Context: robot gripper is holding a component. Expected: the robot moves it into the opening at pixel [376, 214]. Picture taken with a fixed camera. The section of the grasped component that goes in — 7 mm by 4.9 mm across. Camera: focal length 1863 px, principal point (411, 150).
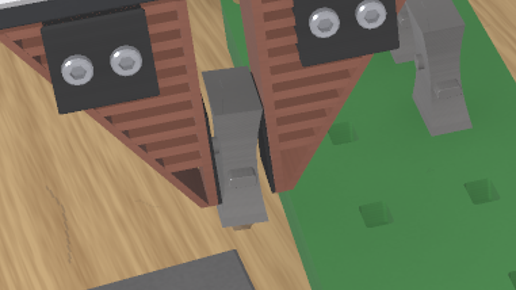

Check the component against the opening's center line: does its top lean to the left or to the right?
Right
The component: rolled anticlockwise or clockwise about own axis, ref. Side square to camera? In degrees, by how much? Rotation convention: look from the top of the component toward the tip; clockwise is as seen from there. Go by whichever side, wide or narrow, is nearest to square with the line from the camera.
7 degrees anticlockwise
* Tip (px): (240, 223)
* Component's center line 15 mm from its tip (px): (235, 155)
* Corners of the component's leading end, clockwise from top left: (230, 217), (246, 215), (250, 228), (233, 231)
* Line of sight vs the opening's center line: 54 degrees
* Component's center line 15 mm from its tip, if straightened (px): (229, 156)
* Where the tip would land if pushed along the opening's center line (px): (241, 233)
